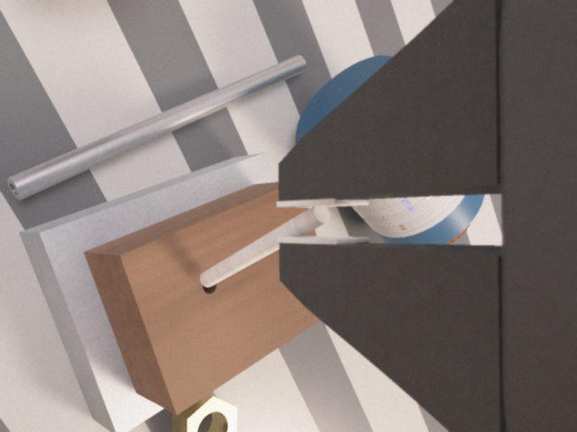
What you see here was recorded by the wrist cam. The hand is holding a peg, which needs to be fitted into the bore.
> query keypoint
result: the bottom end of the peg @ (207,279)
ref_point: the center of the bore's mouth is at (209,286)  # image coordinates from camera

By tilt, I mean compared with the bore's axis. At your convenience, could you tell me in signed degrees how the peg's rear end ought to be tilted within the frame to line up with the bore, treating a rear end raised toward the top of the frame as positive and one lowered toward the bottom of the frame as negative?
-20°
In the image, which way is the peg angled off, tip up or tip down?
Tip down
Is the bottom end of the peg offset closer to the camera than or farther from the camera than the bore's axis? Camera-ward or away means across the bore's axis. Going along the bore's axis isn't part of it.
closer
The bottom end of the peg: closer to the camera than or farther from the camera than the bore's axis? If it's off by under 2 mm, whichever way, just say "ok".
closer
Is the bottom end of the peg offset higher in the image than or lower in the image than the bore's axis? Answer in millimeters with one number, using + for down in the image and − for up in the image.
-1.6
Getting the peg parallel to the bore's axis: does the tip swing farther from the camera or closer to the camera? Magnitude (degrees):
5 degrees closer
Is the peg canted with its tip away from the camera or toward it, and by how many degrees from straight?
Tip away from the camera, 5°
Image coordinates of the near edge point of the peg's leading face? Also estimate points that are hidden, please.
(199,278)
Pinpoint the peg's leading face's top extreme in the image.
(206,271)
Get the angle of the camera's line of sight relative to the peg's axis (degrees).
34
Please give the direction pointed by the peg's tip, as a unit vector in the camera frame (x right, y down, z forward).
[-0.59, 0.36, 0.73]
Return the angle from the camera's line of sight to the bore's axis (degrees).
33
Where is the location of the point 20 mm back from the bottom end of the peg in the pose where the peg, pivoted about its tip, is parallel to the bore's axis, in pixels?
(254,285)
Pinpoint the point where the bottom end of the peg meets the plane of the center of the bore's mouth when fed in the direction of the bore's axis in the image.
(201,278)
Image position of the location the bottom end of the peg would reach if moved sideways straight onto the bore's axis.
(215,286)
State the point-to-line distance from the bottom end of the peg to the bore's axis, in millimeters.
3.2
